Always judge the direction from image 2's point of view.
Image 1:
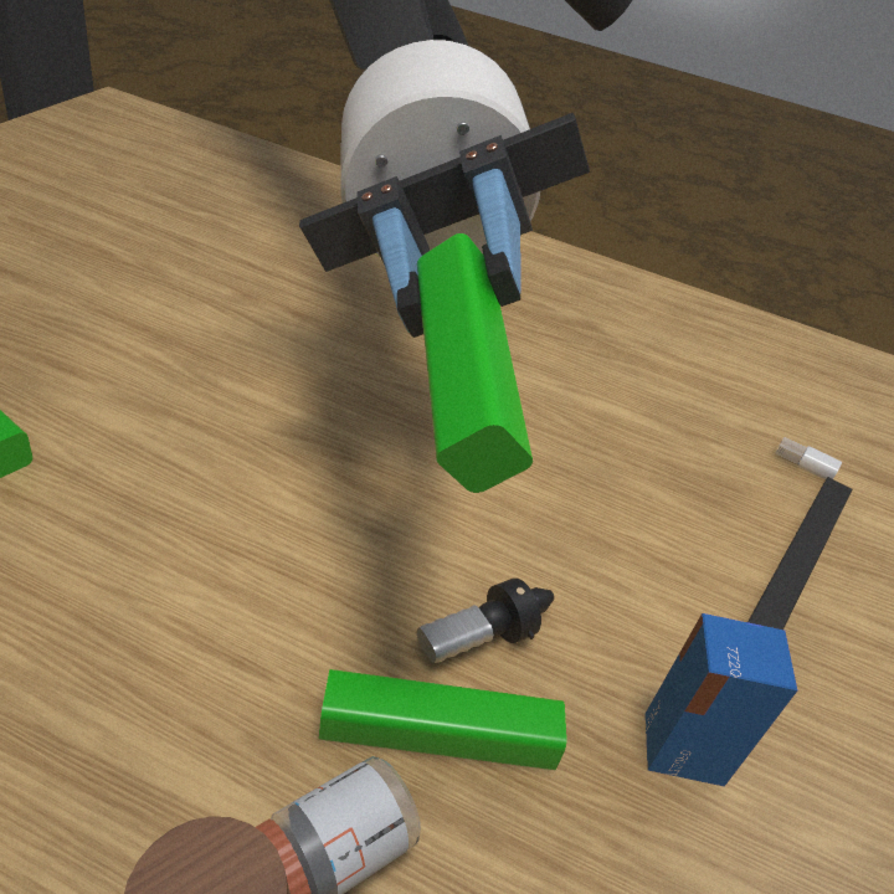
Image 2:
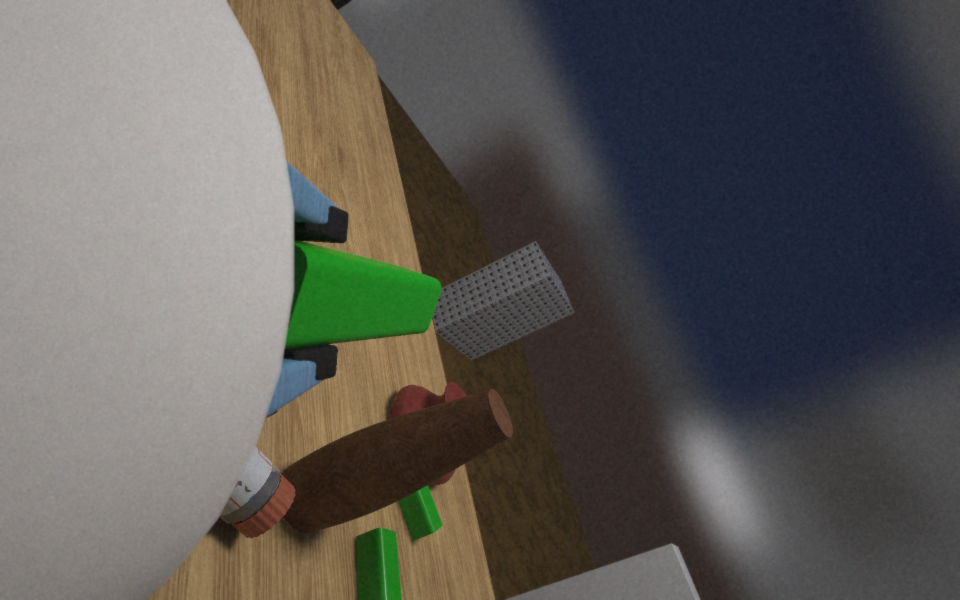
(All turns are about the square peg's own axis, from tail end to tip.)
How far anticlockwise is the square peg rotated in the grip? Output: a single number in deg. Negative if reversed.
-14

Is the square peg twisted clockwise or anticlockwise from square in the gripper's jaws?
Clockwise

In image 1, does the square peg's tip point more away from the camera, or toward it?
Toward
